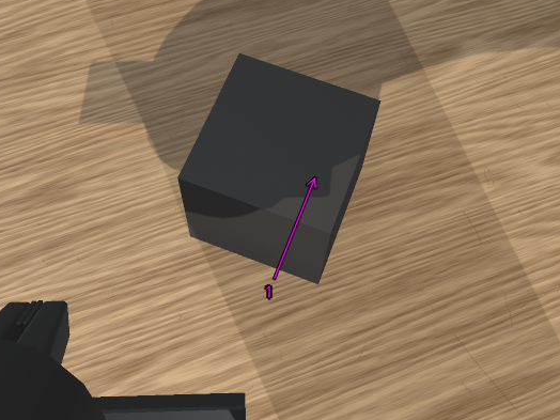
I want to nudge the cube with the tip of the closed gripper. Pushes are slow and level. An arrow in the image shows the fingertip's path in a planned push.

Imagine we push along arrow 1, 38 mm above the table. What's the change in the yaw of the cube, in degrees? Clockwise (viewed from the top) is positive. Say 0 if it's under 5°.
-32
